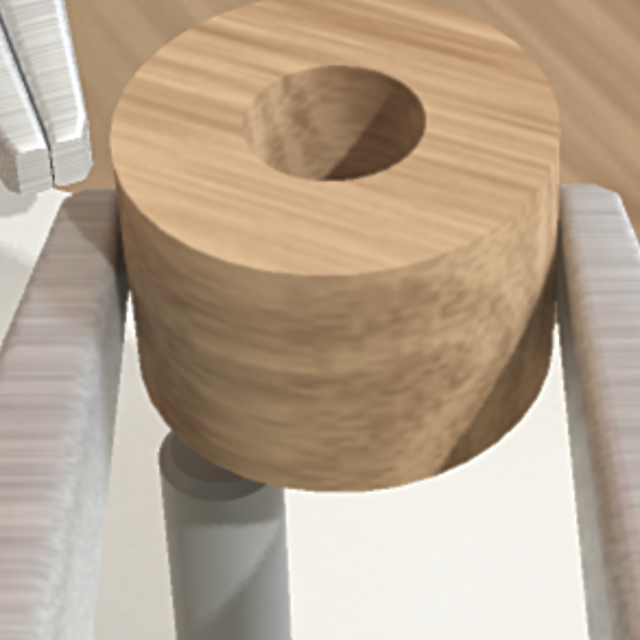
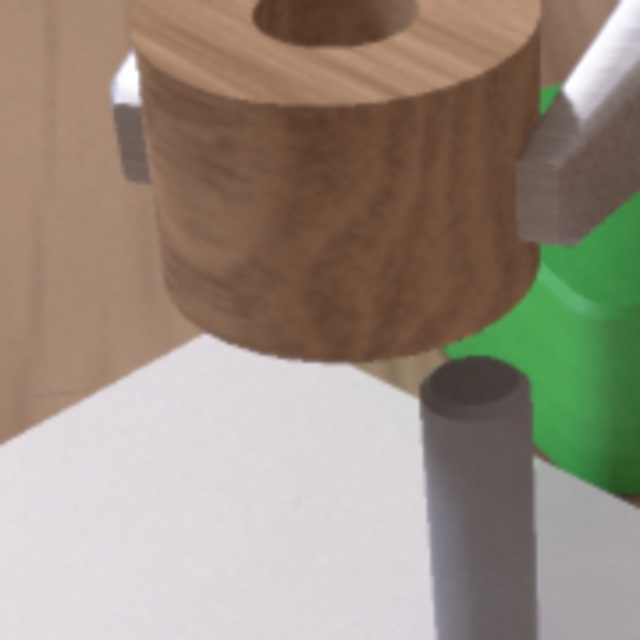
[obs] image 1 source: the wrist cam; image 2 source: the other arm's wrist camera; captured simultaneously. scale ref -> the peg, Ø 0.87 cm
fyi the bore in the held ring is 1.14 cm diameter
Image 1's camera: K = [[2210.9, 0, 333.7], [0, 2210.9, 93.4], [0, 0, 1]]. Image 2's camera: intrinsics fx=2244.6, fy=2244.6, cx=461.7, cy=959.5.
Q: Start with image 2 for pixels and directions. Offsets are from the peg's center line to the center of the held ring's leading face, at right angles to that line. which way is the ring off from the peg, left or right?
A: left
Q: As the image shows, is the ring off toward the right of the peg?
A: No
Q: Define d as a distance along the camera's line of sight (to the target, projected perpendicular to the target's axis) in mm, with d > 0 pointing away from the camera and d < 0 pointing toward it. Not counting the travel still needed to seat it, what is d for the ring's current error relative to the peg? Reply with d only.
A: 2.5
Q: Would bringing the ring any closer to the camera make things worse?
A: No
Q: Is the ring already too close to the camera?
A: No
